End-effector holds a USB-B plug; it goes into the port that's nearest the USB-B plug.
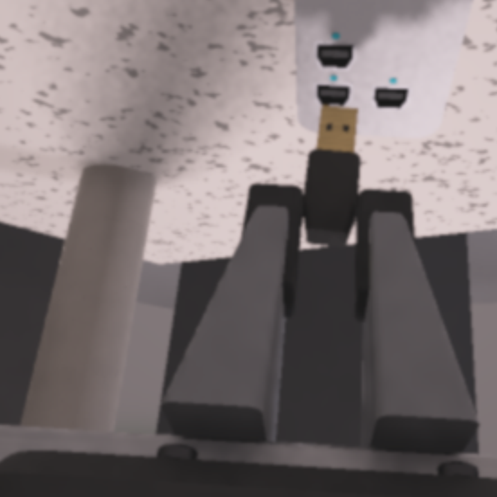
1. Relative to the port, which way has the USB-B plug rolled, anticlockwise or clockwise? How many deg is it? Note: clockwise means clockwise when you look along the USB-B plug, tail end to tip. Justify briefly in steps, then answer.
Across its tip, its midline runs from [321, 114] to [357, 117]
Matched to the port, that would run from [321, 114] to [357, 117]
So it's rolled about 0°
Answer: 0 degrees
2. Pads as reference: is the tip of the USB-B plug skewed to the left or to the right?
right
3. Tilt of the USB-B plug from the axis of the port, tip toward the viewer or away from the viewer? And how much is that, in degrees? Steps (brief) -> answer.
If it were straight, the USB-B plug would be seen about 50° from end-on
It's seen about 55° from end-on
Its tail end leans 55 - 50 = 5° away from the viewer, so its tip points toward the viewer
Answer: 5 degrees toward
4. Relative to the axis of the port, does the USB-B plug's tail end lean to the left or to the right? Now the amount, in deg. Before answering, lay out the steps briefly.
Tip at [339, 115]
20 mm back along its center line: [331, 195]
If it were straight, that would be at [336, 192]
The difference has a component of 5.3 px to the left
At about 4.97 px/mm, that's 5.3 / 4.97 = 1.1 mm
Its tail end leans asin(1.1 / 20) = 3° that way, so its tip points to the right
Answer: 3 degrees left
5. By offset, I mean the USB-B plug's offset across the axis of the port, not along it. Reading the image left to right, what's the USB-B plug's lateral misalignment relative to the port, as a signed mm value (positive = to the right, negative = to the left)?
+1.6 mm
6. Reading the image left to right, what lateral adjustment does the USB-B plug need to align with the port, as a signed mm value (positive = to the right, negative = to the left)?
-1.6 mm
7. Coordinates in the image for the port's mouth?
[334, 56]
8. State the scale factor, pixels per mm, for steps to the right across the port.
4.2
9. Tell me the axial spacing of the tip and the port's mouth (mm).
17.7
